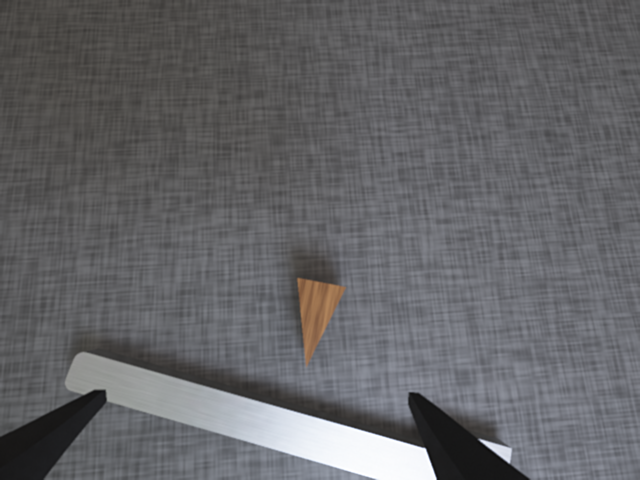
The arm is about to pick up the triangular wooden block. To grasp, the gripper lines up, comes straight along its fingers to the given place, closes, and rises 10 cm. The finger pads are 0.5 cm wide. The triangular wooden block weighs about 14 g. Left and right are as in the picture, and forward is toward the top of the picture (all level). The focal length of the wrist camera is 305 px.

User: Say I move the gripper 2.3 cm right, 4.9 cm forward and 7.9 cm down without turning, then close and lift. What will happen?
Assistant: It slips out of the fingers as they lift.

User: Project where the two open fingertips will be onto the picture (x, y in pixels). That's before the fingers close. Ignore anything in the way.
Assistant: (233, 273) and (399, 276)

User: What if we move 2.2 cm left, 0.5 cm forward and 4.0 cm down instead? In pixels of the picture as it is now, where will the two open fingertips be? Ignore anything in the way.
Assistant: (115, 357) and (338, 360)

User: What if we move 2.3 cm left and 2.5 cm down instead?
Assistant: (89, 377) and (338, 379)

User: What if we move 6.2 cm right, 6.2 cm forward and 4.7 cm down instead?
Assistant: (292, 243) and (483, 248)

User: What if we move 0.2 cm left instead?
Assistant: (100, 395) and (402, 397)

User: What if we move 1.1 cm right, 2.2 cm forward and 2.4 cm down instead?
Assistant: (172, 325) and (411, 328)

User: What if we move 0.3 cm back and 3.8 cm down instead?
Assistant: (157, 377) and (383, 379)

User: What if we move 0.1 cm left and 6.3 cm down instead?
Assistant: (177, 358) and (369, 361)

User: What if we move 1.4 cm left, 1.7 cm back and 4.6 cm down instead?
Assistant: (134, 402) and (353, 404)
